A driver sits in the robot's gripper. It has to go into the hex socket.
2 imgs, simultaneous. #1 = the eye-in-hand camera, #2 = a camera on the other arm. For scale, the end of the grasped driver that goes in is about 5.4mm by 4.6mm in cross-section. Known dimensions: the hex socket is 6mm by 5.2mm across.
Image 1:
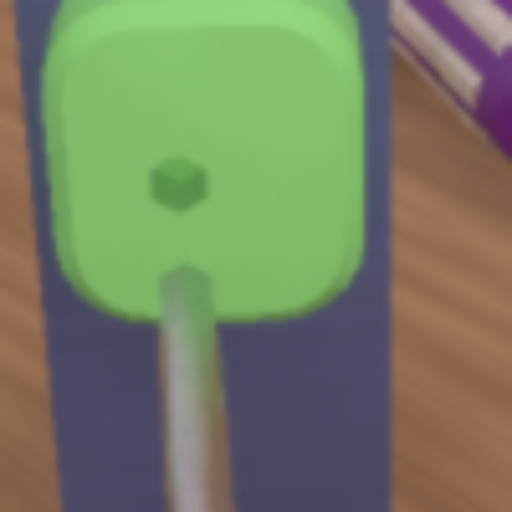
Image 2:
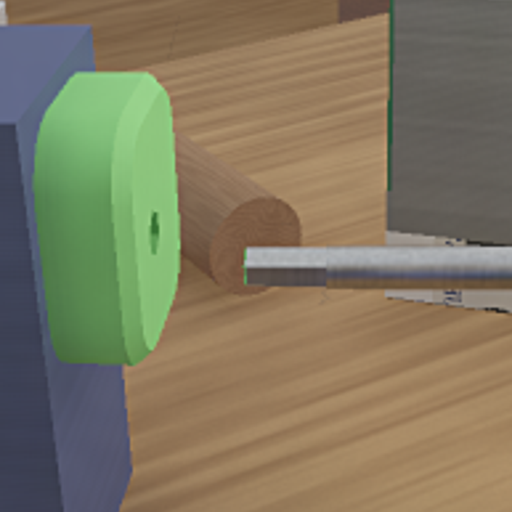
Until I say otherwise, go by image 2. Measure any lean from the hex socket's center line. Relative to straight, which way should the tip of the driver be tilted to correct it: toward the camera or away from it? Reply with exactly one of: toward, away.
away
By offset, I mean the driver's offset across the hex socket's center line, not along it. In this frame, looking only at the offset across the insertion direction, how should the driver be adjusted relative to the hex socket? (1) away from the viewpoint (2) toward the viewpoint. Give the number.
2
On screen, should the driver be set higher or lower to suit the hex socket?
higher
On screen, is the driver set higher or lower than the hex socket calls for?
lower
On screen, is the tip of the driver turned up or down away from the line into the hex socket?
down
